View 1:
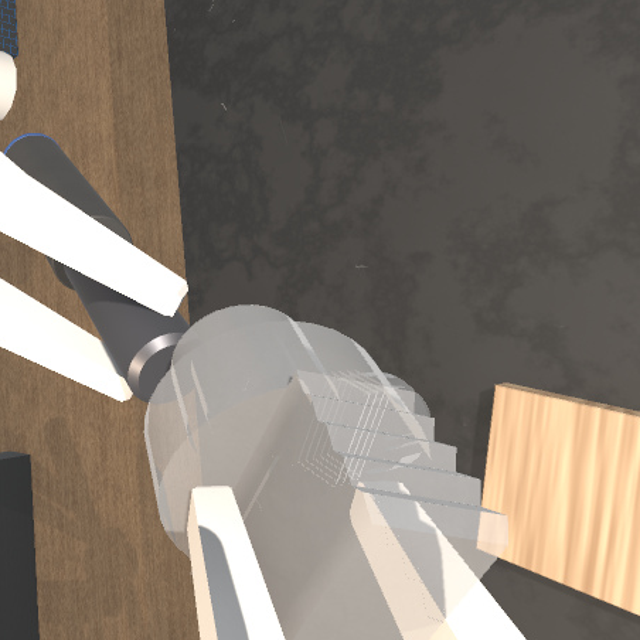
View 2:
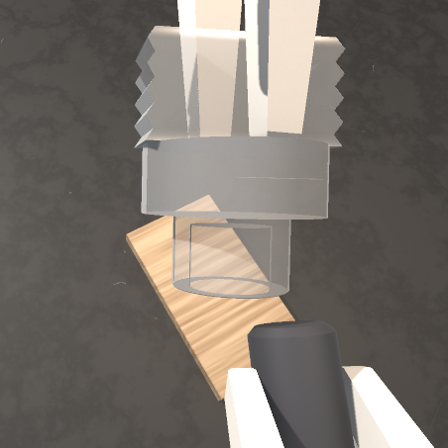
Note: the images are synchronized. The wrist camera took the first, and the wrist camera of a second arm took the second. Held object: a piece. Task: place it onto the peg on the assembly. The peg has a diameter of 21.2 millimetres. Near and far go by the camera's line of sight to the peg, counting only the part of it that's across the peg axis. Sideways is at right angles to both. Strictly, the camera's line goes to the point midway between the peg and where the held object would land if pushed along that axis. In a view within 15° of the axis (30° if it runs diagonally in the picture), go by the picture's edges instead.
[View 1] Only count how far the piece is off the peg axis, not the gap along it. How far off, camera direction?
1 mm too close to the camera.

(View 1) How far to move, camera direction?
1 mm away from the camera.

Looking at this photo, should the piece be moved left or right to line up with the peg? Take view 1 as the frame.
It should be moved left.

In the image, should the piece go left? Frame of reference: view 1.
Yes

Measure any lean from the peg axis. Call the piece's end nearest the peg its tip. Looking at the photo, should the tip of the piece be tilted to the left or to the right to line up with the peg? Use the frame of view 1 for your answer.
To the left.

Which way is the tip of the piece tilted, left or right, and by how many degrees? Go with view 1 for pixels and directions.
Right, 11 degrees
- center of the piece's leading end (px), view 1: (238, 361)
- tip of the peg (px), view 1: (171, 374)
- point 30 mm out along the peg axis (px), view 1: (229, 461)
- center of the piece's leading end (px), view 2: (229, 286)
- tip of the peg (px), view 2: (289, 324)
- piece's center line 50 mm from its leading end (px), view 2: (233, 100)
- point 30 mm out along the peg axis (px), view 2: (272, 207)
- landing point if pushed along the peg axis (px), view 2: (233, 326)
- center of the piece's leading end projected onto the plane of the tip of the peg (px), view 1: (217, 336)

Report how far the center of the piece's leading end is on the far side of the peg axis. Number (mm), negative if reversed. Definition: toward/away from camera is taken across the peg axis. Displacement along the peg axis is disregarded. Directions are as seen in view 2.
4

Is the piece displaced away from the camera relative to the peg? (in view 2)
Yes
